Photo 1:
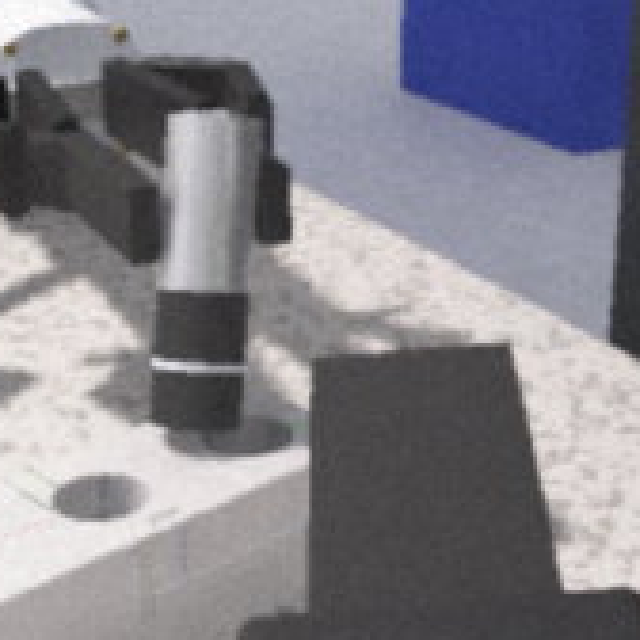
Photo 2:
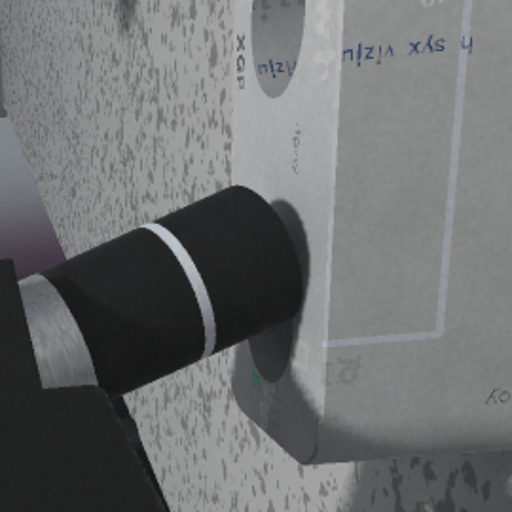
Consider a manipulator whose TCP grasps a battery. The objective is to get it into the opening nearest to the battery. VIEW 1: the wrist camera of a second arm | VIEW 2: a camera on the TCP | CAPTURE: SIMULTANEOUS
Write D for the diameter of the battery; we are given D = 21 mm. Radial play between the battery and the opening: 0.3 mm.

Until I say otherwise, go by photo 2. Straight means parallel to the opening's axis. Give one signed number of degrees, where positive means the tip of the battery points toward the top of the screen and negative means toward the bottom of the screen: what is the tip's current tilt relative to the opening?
19

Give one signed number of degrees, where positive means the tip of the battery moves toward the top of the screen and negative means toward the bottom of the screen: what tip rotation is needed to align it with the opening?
-19

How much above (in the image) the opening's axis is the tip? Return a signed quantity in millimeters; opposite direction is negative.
8.8

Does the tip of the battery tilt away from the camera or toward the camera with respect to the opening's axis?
away

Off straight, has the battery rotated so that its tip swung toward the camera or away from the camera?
Away from the camera

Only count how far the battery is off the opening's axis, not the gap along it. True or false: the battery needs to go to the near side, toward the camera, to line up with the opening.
False

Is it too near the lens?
Yes
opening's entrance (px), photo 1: [247, 435]
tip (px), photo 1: [194, 426]
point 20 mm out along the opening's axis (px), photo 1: [245, 355]
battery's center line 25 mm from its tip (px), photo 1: [201, 316]
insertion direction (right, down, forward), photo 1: [0.01, 0.86, 0.51]
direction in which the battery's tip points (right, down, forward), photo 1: [-0.07, 0.98, 0.18]
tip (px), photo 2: [259, 253]
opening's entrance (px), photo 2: [267, 313]
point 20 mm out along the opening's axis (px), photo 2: [134, 324]
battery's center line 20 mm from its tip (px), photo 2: [132, 310]
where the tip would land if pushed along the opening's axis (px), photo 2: [284, 251]
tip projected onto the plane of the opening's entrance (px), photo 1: [195, 440]
